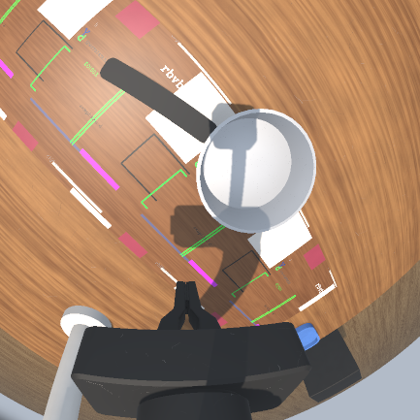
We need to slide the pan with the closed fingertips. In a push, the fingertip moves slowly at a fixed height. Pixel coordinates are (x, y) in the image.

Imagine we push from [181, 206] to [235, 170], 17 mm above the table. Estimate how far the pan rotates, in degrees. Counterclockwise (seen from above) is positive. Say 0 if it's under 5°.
0
